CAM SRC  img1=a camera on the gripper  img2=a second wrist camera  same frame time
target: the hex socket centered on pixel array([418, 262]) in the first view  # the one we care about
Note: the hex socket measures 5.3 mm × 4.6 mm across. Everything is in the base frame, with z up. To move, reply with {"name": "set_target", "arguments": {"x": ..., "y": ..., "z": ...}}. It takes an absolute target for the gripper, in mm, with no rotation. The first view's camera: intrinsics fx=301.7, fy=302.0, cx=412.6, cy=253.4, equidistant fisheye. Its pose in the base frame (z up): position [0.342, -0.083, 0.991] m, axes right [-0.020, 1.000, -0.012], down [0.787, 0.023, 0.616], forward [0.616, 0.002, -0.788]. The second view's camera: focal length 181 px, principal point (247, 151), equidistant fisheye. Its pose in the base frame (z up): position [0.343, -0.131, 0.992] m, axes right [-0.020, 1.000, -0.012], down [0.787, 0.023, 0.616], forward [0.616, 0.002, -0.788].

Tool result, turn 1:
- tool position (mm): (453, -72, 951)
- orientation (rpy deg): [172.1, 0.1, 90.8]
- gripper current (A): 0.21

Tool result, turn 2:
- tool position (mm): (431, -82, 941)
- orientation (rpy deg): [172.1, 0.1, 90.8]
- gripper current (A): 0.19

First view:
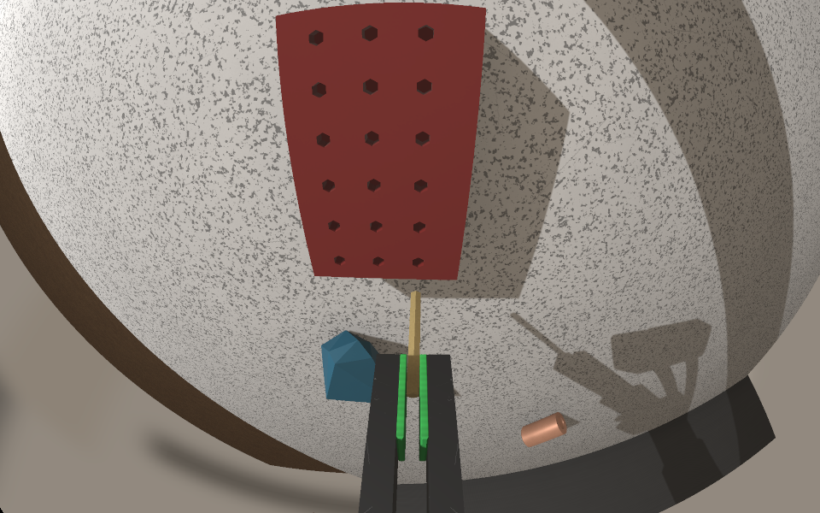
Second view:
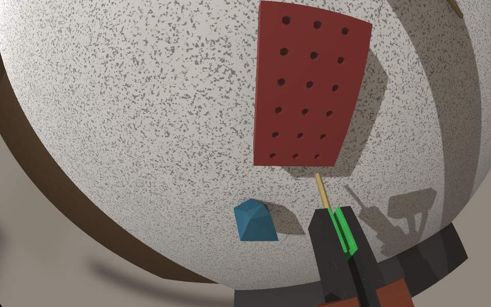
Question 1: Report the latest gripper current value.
0.19 A
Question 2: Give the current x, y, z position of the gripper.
(431, -82, 941)
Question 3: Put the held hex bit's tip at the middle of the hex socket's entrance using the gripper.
{"name": "set_target", "arguments": {"x": 423, "y": -81, "z": 931}}
